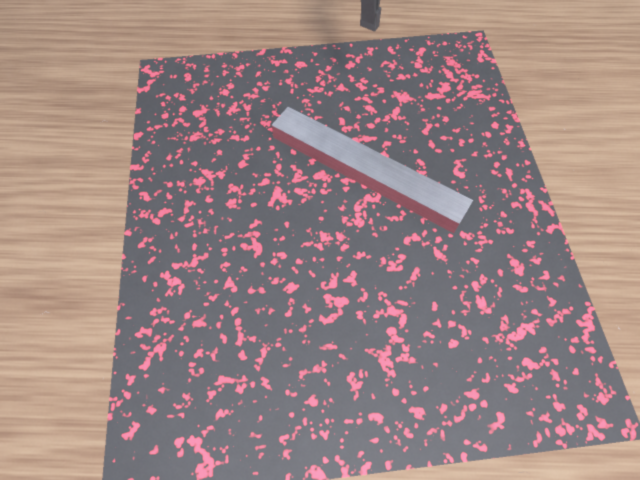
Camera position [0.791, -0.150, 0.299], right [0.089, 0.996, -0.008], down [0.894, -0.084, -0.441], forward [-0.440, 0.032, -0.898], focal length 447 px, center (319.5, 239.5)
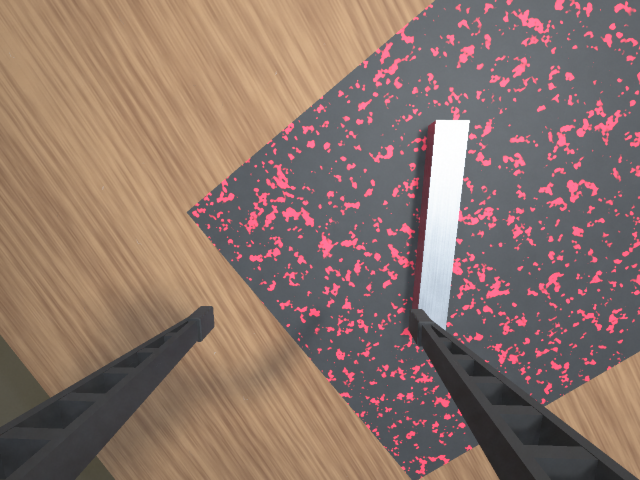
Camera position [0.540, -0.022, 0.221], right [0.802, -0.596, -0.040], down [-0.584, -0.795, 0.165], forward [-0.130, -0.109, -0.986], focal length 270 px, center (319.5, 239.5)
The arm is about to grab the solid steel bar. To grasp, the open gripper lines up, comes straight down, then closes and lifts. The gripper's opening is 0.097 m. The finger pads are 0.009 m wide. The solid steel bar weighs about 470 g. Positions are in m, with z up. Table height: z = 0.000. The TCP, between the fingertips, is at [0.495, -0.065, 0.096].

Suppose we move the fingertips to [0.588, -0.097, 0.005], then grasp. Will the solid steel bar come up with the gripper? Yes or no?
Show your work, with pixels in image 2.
Open fingertips: [374, 233] and [498, 234]
Their height above the table: 0.005 m
Way in: clear.
The fingers overlap it by 0.011 m from their tips.
Width at the pads: 0.023 m
Once gripped, the pads press on it head-on.
Weight: about 470 g
Center of mass: [436, 235], 0.000 m horizontally from the middle of where it's gripped
The pads can hold that.
Answer: Yes
